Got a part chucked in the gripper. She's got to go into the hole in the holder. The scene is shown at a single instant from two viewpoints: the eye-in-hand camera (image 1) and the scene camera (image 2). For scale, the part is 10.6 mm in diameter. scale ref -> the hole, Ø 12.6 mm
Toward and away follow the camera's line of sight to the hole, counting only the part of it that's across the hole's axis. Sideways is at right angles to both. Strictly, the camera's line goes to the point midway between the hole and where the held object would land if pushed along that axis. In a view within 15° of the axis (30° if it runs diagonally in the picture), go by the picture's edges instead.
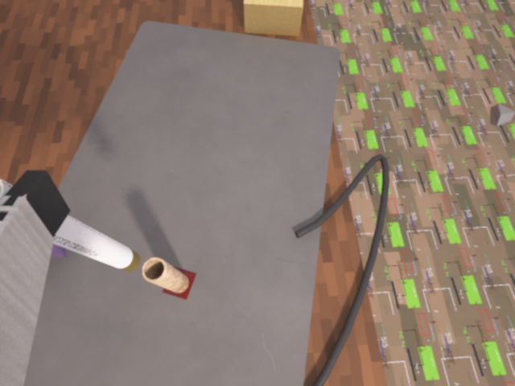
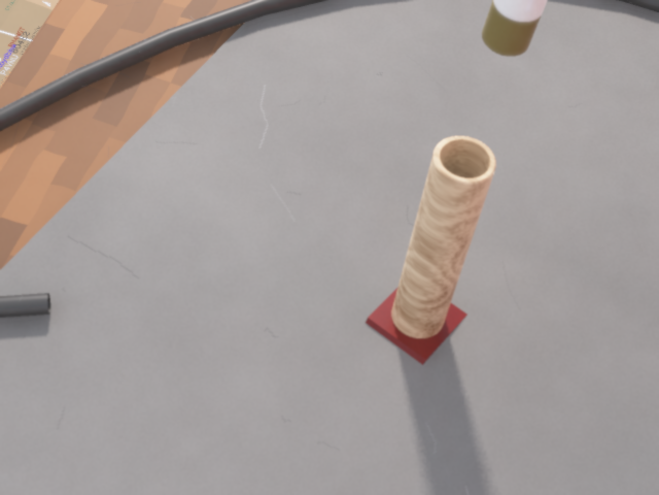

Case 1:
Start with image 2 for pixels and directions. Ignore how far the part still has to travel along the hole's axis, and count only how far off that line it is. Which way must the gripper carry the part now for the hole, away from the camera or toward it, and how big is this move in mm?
Toward the camera, 1.8 mm.
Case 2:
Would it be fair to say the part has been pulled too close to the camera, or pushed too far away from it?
pushed
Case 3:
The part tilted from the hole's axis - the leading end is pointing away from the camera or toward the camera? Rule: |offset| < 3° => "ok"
ok
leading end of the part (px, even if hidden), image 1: [131, 261]
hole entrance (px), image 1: [154, 269]
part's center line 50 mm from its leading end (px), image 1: [78, 237]
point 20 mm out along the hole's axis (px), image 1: [143, 263]
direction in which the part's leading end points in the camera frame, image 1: [0.06, 0.37, 0.93]
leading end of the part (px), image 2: [504, 42]
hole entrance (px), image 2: [464, 158]
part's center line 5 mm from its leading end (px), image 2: [510, 25]
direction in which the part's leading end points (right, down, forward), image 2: [-0.15, 0.58, 0.80]
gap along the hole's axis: 36.9 mm
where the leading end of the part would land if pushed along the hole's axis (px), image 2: [470, 154]
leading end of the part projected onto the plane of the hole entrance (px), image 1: [152, 272]
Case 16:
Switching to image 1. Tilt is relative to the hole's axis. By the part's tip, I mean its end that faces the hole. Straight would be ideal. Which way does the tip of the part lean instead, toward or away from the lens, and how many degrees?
Toward the lens, 3°
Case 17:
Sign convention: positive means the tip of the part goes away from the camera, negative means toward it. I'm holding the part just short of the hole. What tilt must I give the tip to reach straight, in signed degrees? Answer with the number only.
3
